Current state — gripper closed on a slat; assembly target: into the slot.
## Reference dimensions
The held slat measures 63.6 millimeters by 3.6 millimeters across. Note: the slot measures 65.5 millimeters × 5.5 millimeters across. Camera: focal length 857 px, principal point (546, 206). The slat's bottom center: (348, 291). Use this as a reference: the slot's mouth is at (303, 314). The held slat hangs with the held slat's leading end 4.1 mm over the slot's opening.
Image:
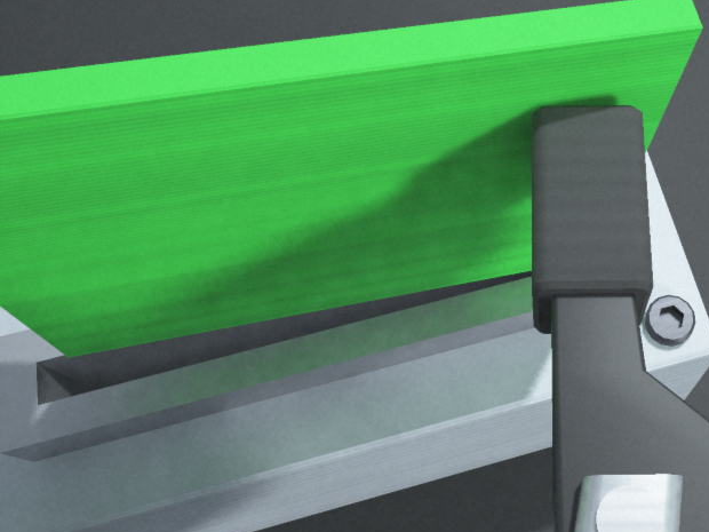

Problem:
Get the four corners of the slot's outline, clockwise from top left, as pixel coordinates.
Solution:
(36, 362), (547, 231), (558, 269), (37, 405)
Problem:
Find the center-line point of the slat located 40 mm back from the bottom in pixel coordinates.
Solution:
(307, 119)
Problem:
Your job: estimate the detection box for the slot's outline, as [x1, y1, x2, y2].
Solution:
[36, 231, 558, 405]
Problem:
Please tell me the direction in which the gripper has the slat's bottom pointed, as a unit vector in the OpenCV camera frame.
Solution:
[-0.12, 0.44, 0.89]
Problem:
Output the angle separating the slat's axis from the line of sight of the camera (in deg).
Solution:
21°
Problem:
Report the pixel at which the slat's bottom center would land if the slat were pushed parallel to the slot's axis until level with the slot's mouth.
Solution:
(354, 301)
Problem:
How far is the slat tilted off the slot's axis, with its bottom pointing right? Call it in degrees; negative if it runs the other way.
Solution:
-7
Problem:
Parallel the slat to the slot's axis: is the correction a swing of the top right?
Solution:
no
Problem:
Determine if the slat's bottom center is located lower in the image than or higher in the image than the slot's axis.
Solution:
higher
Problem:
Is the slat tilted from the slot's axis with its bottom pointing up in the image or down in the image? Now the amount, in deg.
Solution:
down, 2°
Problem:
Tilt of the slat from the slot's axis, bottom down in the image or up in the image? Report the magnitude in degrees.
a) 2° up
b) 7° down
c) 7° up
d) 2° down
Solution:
d
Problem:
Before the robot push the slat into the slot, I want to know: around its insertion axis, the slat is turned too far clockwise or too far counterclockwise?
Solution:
Too far clockwise
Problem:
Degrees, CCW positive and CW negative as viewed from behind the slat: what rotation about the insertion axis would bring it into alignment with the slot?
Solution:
2°
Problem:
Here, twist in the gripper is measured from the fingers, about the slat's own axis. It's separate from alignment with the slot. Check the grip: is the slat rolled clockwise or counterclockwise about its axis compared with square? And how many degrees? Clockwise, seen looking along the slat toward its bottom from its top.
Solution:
counterclockwise, 14°
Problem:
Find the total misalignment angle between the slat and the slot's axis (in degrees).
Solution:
7°
